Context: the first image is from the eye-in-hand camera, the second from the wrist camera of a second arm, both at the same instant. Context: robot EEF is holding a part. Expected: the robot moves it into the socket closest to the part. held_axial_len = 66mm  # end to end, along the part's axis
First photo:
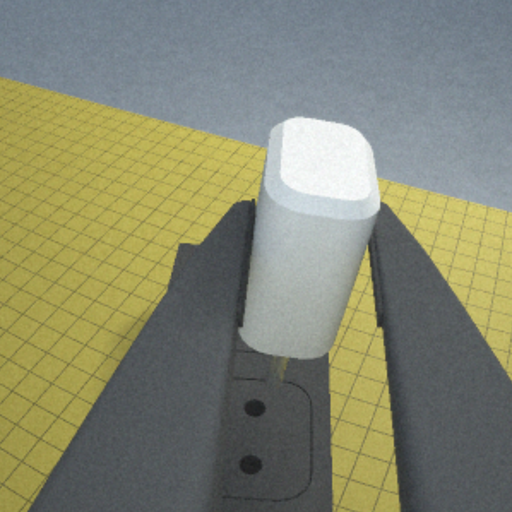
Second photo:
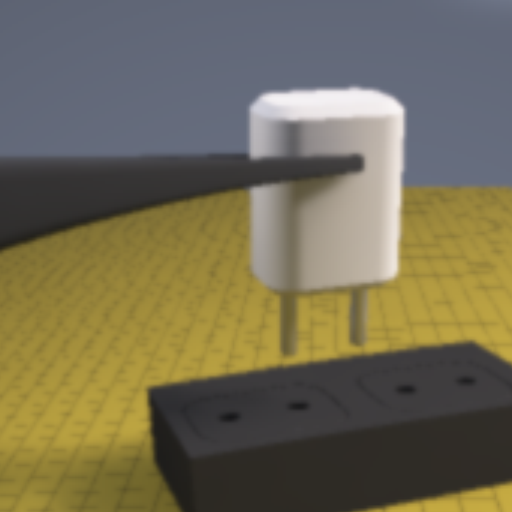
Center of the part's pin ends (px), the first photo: [274, 356]
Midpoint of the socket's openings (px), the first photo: [252, 435]
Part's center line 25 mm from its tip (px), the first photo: [290, 293]
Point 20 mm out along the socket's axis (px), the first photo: [253, 393]
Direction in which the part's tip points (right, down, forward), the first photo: [-0.19, 0.84, 0.51]
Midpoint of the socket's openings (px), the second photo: [263, 411]
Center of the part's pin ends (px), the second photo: [323, 348]
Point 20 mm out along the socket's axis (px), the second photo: [260, 339]
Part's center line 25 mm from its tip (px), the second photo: [324, 257]
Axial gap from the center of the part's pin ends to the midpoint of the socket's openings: 16.8 mm
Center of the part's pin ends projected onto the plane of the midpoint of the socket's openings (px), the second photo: [324, 408]
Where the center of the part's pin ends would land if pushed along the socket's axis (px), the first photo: [272, 392]
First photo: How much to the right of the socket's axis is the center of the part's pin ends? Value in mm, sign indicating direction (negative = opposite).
5.0
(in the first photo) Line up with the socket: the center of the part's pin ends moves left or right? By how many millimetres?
5.0 mm left
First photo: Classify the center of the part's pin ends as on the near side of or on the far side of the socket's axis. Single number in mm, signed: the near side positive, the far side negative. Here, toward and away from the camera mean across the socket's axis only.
-15.4
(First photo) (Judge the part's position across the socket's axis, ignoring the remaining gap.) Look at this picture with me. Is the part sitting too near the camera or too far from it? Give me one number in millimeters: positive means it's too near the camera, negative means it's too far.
-15.4 mm
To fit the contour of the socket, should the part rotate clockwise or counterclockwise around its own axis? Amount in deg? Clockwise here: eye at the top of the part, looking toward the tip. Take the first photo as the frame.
0°
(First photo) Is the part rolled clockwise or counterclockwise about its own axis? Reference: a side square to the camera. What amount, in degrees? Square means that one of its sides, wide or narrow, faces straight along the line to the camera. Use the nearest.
8° counterclockwise
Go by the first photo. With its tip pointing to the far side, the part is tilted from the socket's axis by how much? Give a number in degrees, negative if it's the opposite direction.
1
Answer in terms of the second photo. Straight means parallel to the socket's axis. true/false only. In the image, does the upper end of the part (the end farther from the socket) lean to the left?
false
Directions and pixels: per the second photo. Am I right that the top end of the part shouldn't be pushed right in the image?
Yes
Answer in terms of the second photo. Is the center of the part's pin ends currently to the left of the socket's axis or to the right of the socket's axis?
Right
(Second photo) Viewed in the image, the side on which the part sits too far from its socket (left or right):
Right
